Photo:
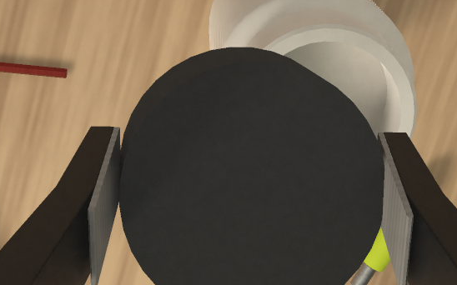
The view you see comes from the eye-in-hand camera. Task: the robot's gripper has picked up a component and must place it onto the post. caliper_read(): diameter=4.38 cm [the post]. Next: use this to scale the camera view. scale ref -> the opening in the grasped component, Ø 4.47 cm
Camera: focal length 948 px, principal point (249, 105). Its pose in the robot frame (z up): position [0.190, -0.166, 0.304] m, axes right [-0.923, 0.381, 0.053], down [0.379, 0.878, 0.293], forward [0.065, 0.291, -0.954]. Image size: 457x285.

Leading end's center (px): (238, 163)
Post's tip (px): (325, 115)
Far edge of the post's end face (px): (346, 195)
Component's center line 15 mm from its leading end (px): (247, 181)
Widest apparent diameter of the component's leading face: 234 px
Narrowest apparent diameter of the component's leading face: 225 px
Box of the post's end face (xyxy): [237, 28, 414, 197]
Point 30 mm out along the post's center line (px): (344, 160)
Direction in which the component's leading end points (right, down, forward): [-0.13, -0.16, 0.98]
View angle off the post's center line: 19 deg
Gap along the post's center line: 30.4 mm
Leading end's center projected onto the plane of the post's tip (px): (232, 117)

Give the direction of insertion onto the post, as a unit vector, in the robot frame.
[0.00, 0.00, -1.00]

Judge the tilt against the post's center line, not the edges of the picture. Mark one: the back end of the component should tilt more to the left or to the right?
left

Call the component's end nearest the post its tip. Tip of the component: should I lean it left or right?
Right.

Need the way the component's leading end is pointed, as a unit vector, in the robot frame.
[0.12, 0.09, -0.99]

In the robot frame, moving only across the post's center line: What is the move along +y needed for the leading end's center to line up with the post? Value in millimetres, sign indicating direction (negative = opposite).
8.2

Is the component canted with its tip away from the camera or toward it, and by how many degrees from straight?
Tip away from the camera, 6°
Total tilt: 9 deg
